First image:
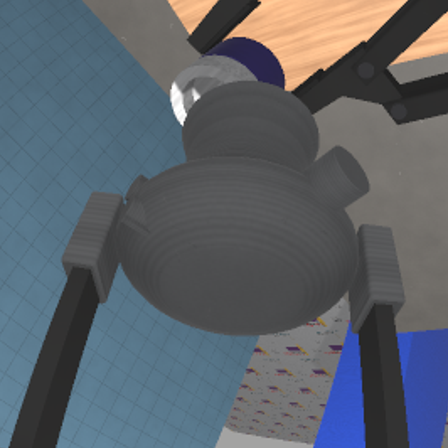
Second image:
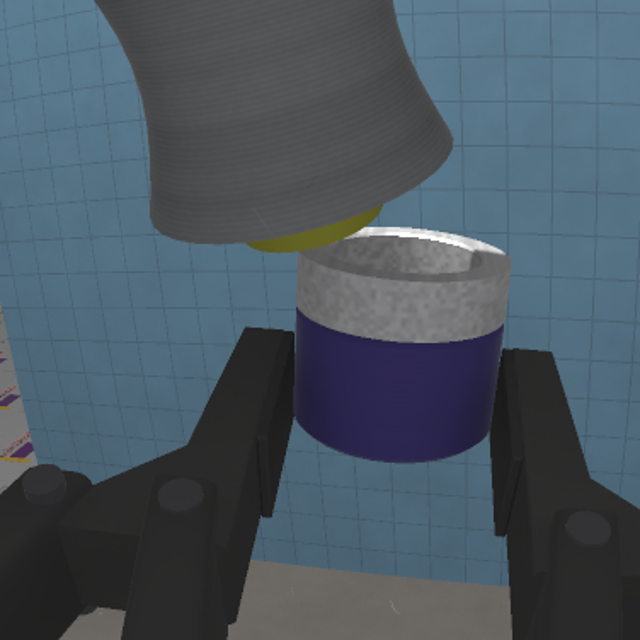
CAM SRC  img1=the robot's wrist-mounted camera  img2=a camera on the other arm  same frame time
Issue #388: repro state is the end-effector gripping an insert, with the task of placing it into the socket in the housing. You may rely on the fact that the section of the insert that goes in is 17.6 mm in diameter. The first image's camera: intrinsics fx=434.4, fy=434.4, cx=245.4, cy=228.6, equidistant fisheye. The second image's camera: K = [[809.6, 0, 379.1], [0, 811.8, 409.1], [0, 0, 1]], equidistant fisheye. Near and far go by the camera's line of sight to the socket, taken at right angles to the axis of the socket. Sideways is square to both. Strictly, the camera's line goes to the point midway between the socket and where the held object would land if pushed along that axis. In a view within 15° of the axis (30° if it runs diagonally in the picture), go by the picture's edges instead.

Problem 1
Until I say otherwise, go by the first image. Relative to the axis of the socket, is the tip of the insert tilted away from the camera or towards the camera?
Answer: away

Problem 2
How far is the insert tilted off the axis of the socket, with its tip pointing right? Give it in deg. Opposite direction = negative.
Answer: -16

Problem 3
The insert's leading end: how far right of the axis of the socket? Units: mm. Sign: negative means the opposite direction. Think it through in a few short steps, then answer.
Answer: Tip at [251, 129], socket at [211, 108]
Gap along the axis ≈ 6.1 mm
Pushed straight in, it lands at [260, 118]
Its miss has a component of 42.4 px right
Scale that way ≈ 3.56 px/mm
Offset = 42.4 / 3.56 = 11.9 mm
=> +11.9

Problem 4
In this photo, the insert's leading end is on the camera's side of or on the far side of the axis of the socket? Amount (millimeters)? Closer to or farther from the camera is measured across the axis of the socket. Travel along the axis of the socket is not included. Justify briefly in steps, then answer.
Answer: The first image: tip at [251, 129], socket at [211, 108]
The second image: tip at [312, 216], socket at [405, 250]
Let g be the gap along the axis, d the offset away from the first image's camera, and s the offset to the right in the first image
s ≈ 11.9 mm
In the first image it looks -3.8 mm out along the axis: 0.67 g + 0.74 d - 0.05 s = -3.8
In the second image it looks 3.2 mm out along the axis: 0.97 g + 0.24 d - 0.02 s = 3.2
Solving: g = 5.9 mm, d = -9.7 mm
=> camera's side, 9.7 mm
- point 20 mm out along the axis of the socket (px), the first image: [174, 146]
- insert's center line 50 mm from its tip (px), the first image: [233, 281]
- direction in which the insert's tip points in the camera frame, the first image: [0.08, -0.71, 0.70]
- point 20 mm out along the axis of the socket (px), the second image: [417, 96]
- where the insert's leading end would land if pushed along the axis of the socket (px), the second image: [310, 266]
